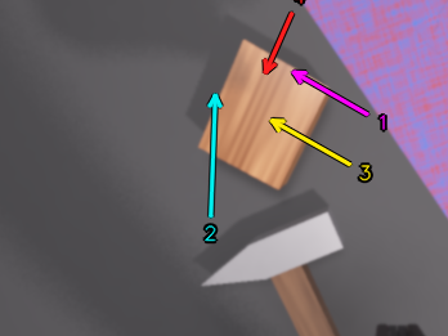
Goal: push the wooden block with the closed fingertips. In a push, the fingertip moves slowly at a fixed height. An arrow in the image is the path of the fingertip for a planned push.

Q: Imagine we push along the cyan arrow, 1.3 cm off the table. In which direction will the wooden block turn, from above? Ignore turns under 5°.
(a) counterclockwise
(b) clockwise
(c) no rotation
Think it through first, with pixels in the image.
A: The push goes from (210, 216) to (215, 95).
In the image, it goes mostly up.
The center of mass is at (267, 118).
The push's line passes left of the center of mass.
Pushing up, left of the center of mass, turns it clockwise.
Answer: b
